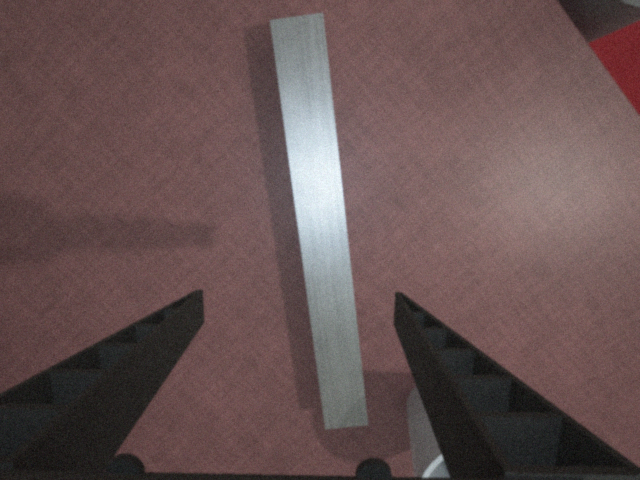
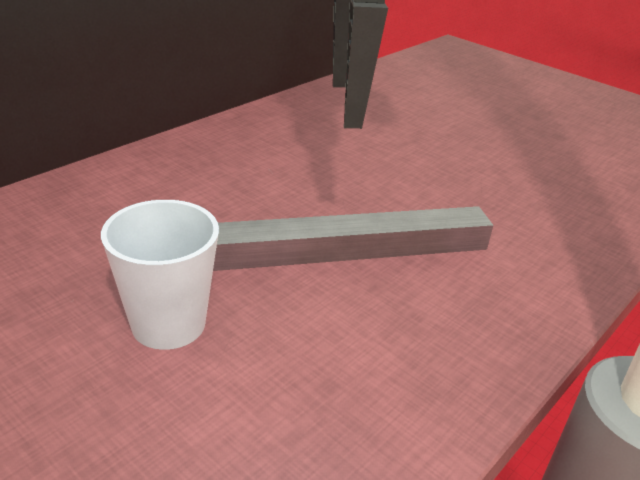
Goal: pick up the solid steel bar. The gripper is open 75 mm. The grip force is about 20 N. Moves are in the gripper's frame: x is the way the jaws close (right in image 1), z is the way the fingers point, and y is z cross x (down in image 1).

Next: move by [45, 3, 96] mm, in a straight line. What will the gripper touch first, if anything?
Nothing

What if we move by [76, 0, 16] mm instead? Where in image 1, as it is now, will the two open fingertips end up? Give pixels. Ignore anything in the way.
[389, 294] and [564, 297]

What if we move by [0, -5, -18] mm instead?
[187, 311] and [404, 314]
